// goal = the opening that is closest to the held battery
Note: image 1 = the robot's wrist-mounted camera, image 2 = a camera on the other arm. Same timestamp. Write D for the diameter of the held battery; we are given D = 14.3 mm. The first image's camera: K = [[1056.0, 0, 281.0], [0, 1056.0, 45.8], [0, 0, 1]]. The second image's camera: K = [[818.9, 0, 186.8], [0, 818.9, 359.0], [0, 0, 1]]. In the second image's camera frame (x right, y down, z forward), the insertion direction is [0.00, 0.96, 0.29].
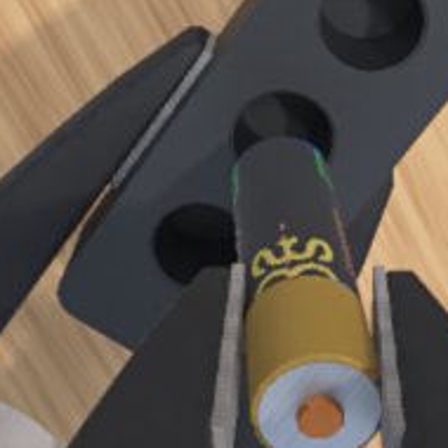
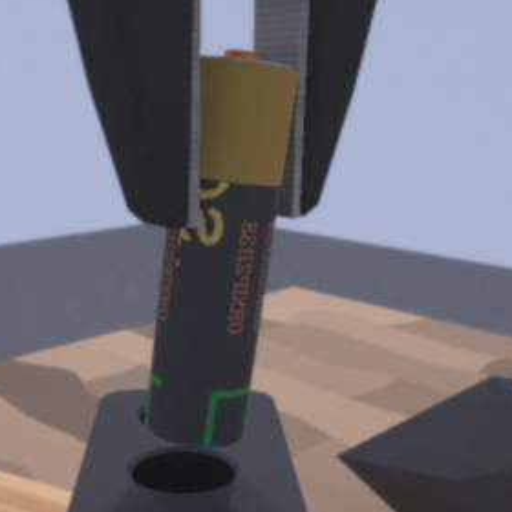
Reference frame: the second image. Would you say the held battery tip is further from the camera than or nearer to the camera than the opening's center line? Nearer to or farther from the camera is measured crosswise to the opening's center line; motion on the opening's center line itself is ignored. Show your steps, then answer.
The second image: tip at (193, 429), opening at (183, 468)
The first image: tip at (280, 179), opening at (282, 141)
Let g be the gap along the axis, d the offset away from the second image's camera, and s the offset to the right in the second image
s ≈ 1.6 mm
In the second image it looks 5.5 mm out along the axis: 0.91 g + 0.42 d = 5.5
In the first image it looks 5.6 mm out along the axis: 0.4 g - 0.78 d + 0.48 s = 5.6
Solving: g = 7.2 mm, d = -2.5 mm
=> Nearer
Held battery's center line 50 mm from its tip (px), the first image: (319, 412)
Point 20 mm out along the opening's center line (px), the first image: (278, 200)
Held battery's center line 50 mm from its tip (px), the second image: (242, 62)
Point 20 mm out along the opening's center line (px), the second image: (182, 339)
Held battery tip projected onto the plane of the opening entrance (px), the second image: (193, 475)
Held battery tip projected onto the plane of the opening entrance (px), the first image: (281, 158)
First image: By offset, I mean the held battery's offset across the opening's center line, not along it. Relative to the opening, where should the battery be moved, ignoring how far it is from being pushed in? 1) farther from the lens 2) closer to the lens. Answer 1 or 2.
2
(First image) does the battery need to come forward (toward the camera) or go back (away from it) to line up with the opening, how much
forward, 3.0 mm
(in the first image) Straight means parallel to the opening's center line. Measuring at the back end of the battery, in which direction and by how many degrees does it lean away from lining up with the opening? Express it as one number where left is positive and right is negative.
-6°
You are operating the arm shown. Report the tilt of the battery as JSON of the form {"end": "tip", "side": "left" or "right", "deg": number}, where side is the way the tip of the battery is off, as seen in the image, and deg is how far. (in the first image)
{"end": "tip", "side": "left", "deg": 6}
